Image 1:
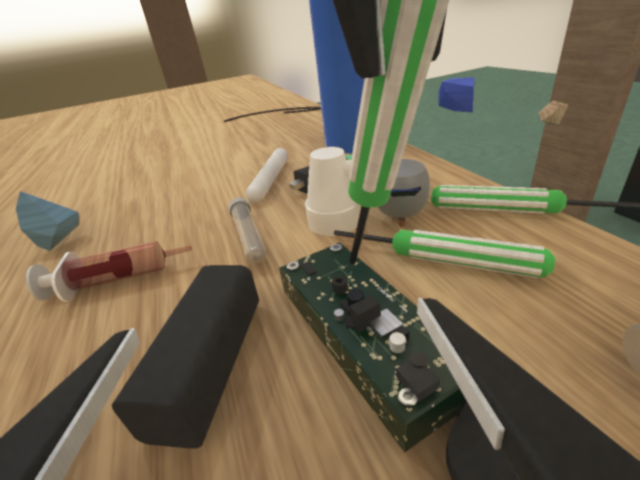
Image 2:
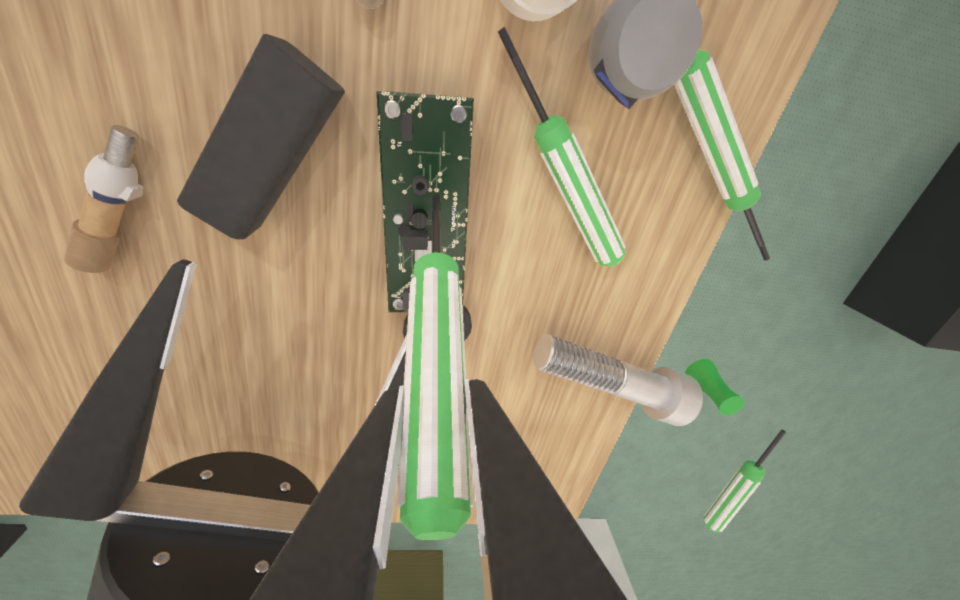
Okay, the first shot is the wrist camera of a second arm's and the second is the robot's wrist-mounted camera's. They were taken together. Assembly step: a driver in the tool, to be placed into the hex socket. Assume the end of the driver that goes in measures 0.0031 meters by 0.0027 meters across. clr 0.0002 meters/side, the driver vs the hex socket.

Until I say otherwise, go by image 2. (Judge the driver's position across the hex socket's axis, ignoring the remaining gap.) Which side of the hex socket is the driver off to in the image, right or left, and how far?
Right, 6 mm
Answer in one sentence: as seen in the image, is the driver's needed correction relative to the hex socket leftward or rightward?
Its needed correction is leftward.
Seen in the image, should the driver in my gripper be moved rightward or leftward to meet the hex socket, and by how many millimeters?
Leftward, 6 mm
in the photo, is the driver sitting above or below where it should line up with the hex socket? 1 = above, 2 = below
2
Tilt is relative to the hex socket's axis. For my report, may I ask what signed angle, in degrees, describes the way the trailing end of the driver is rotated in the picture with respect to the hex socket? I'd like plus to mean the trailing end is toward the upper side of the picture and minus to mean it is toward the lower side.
-20°
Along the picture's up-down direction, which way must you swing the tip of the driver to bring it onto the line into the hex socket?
Downward
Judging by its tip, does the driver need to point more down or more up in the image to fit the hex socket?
down
